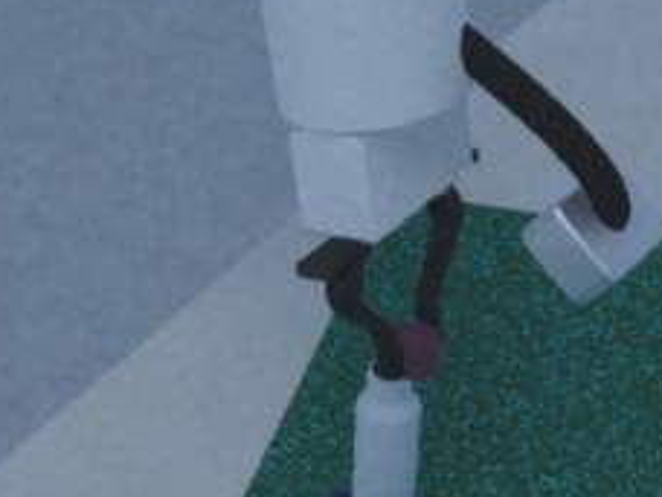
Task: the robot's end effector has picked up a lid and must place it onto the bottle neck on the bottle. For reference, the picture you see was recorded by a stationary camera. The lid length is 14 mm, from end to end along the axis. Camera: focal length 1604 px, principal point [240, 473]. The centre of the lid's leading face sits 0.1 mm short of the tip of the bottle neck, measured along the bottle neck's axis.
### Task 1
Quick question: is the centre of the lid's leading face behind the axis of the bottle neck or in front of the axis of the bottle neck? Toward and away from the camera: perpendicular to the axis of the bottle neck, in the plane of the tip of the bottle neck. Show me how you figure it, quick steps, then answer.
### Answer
Bottom at [410, 363], bottle neck at [390, 368]
Gap along the axis ≈ 0.1 mm
Pushed straight on, it lands at [410, 364]
Its miss has a component of 5.1 px away from the viewer
Scale that way ≈ 1.46 px/mm
Offset = 5.1 / 1.46 = 3.5 mm
Answer: Behind
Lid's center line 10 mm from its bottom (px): [411, 344]
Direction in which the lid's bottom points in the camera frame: [0.02, 0.76, 0.65]
